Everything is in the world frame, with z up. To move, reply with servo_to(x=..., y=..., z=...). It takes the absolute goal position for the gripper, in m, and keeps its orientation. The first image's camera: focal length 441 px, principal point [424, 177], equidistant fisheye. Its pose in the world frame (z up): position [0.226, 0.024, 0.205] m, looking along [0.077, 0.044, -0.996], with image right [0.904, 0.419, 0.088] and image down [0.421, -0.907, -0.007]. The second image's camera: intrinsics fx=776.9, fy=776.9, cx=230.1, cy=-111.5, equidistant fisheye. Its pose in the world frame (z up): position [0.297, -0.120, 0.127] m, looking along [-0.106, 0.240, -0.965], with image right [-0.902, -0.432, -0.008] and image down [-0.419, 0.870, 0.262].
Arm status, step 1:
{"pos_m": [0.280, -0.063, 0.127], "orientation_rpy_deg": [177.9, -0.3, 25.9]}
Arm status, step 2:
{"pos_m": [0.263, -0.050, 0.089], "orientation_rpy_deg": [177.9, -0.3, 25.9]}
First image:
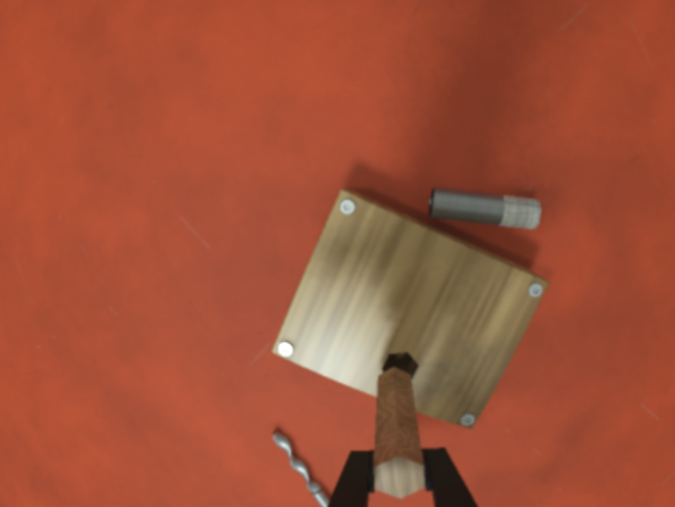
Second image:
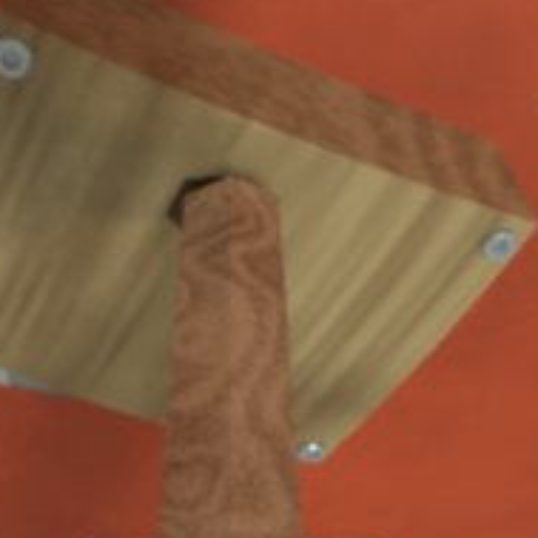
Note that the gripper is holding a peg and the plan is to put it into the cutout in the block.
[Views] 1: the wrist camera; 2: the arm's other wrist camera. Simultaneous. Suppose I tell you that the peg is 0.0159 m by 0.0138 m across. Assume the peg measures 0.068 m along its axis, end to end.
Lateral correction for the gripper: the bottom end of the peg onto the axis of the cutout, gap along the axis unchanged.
servo_to(x=0.263, y=-0.045, z=0.089)
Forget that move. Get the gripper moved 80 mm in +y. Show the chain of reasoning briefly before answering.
Now at [0.263, -0.050, 0.089]
Move by [0.000, 0.080, 0.000]
x: 0.263 + 0.000 = 0.263
y: -0.050 + 0.080 = 0.030
z: 0.089 + 0.000 = 0.089
Answer: servo_to(x=0.263, y=0.030, z=0.089)
